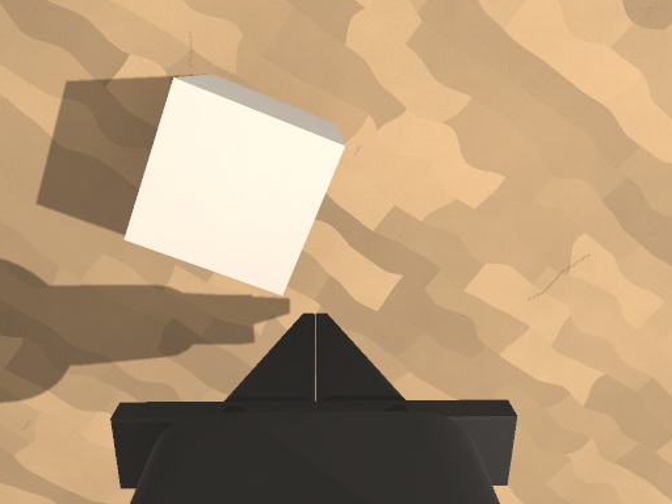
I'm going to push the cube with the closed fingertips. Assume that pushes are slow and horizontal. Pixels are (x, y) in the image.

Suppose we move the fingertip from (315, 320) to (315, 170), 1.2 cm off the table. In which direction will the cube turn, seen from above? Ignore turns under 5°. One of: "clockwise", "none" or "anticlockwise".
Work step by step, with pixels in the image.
In the image, it goes mostly up.
The center of mass is at (244, 174). Projected to the push's height, it's at (248, 167).
The push's line passes right of the center of mass.
Pushing up, right of the center of mass, turns it counterclockwise.
Answer: anticlockwise
